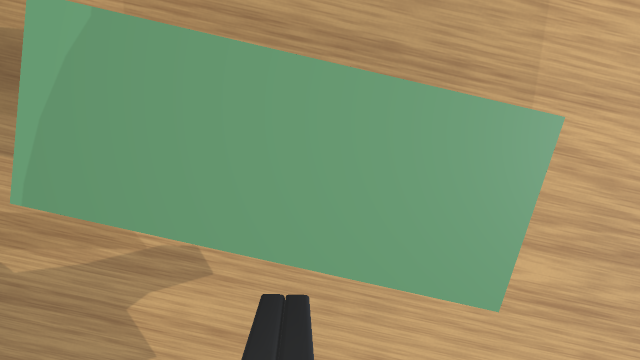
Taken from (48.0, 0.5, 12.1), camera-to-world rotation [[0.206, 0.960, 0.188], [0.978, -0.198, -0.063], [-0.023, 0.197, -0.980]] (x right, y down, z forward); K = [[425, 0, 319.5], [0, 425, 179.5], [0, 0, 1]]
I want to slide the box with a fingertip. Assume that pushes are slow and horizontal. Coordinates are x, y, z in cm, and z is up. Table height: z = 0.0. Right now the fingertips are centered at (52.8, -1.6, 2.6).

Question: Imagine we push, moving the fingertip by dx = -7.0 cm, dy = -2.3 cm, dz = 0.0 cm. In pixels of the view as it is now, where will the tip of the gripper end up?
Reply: (109, 37)

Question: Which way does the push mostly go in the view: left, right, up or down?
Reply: up

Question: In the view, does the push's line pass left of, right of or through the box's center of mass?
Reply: Left of it

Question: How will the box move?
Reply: It slides, and turns clockwise by about 30° (seen from above).

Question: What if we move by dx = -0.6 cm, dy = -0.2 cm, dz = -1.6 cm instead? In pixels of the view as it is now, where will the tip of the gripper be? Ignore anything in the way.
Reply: (281, 262)

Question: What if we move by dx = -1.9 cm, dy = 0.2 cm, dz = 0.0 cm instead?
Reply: (274, 234)
